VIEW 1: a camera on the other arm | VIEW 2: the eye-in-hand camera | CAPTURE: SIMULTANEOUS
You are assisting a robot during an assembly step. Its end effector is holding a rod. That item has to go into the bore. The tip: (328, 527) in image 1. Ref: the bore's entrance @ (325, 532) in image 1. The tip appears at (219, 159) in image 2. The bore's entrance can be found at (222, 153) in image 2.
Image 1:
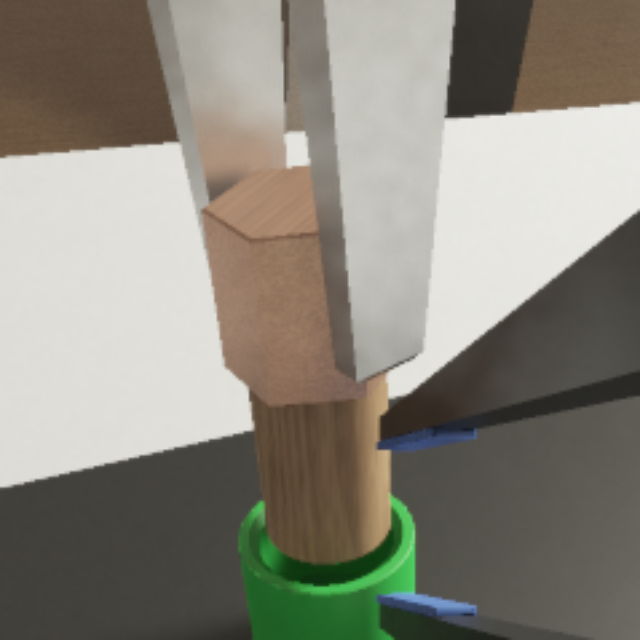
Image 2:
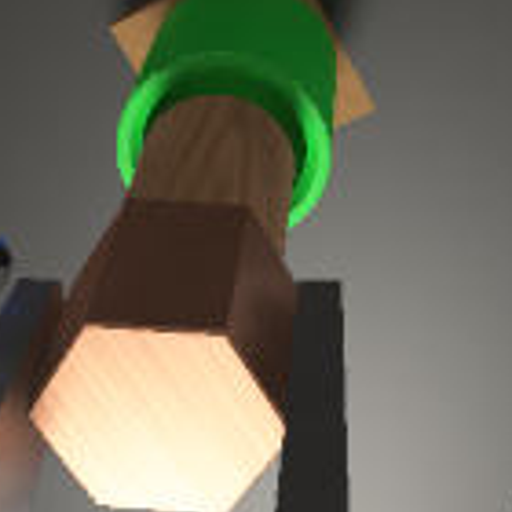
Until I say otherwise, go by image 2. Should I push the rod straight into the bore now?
Yes. It's lined up and straight, so push it straight in.
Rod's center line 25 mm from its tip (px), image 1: (321, 433)
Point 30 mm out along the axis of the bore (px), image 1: (315, 418)
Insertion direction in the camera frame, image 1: [0.13, 0.76, 0.64]
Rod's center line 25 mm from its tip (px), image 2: (202, 231)
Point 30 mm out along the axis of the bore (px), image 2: (202, 240)
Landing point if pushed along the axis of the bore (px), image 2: (220, 156)
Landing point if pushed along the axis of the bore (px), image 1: (328, 531)
